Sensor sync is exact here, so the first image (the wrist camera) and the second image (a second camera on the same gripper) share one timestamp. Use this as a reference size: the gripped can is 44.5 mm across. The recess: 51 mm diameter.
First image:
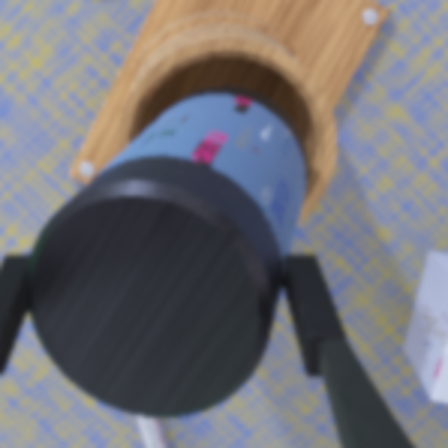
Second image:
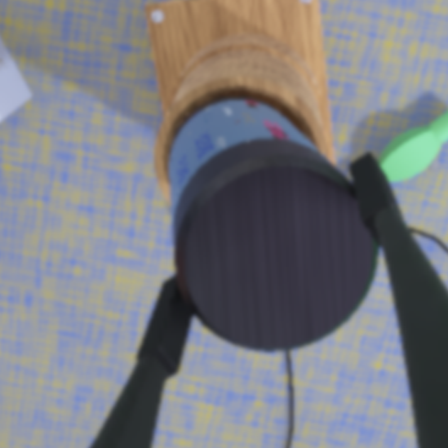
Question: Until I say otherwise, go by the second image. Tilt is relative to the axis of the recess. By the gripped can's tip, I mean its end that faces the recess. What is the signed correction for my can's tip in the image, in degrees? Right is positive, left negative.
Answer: 7.9°

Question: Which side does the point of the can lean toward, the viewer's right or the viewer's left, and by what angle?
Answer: The viewer's left, 7.9°

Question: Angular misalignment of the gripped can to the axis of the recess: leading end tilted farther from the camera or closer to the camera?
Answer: farther

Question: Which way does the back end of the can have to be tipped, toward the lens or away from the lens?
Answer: Away from the lens
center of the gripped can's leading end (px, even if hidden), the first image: (228, 163)
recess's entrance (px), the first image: (226, 147)
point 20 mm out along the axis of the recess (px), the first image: (229, 165)
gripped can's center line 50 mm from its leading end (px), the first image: (193, 221)
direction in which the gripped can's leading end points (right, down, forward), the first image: [0.26, -0.23, 0.94]
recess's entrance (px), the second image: (240, 161)
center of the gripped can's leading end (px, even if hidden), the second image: (233, 157)
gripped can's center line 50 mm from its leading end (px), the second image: (251, 197)
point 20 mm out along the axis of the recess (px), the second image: (238, 182)
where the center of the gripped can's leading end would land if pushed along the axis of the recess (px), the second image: (233, 153)
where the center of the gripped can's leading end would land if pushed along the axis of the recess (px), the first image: (227, 160)
